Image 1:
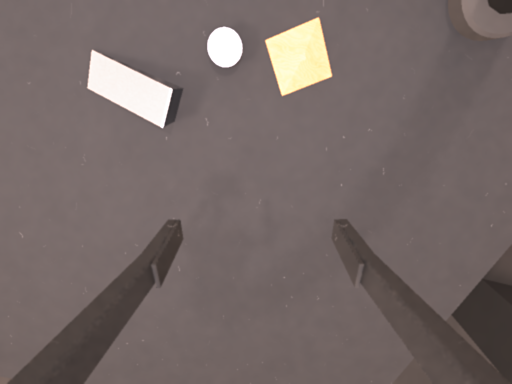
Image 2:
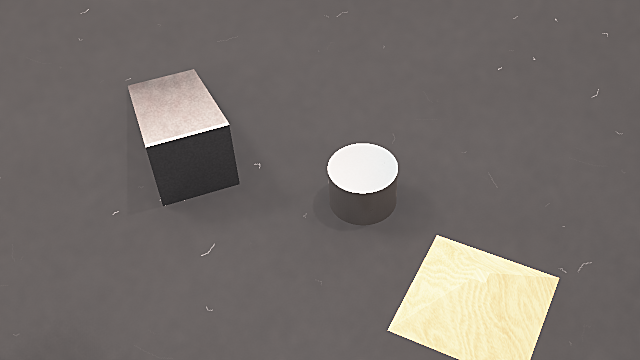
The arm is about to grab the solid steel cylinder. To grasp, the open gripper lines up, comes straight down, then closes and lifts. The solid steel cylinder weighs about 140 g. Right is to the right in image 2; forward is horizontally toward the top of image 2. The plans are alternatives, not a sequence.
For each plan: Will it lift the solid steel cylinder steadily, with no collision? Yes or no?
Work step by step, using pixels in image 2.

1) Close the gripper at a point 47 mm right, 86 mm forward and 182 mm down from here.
Open fingertips: (315, 141) and (418, 215)
Their height above the table: 13 mm
Way in: clear.
The fingers overlap it by 8 mm from their tips.
Width at the pads: 31 mm
Once gripped, the pads press on it head-on.
Weight: about 140 g
Center of mass: (362, 183), 2 mm horizontally from the middle of where it's gripped
The pads can hold that.
Answer: Yes

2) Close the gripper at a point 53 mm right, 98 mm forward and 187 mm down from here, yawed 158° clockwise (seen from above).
Open fingertips: (312, 145) and (443, 184)
Their height above the table: 9 mm
Way in: clear.
The fingers overlap it by 13 mm from their tips.
They meet a corner or a slope.
That's too steep for friction to hold.
Answer: No

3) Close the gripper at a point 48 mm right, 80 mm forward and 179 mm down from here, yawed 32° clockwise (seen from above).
Open fingertips: (350, 132) and (384, 238)
Their height above the table: 16 mm
Way in: clear.
The fingers overlap it by 5 mm from their tips.
Width at the pads: 31 mm
Once gripped, the pads press on it head-on.
Weight: about 140 g
Center of mass: (362, 183), 1 mm horizontally from the middle of where it's gripped
The pads can hold that.
Answer: Yes

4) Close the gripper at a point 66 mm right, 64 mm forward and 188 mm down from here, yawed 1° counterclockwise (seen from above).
Open fingertips: (354, 181) and (469, 261)
Their height above the table: 8 mm
Way in: a finger hits the solid steel cylinder at (345, 164).
Answer: No

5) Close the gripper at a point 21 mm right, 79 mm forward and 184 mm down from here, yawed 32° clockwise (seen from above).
Open fingertips: (297, 141) and (323, 247)
Their height above the table: 12 mm
Way in: clear.
Between the pads: nothing. They close 4 mm to the side of it.
Answer: No

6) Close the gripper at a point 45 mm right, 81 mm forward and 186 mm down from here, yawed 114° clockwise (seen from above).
Open fingertips: (291, 207) and (428, 170)
Their height above the table: 10 mm
Way in: clear.
The fingers overlap it by 12 mm from their tips.
Width at the pads: 31 mm
Once gripped, the pads press on it head-on.
Weight: about 140 g
Center of mass: (362, 183), 2 mm horizontally from the middle of where it's gripped
The pads can hold that.
Answer: Yes
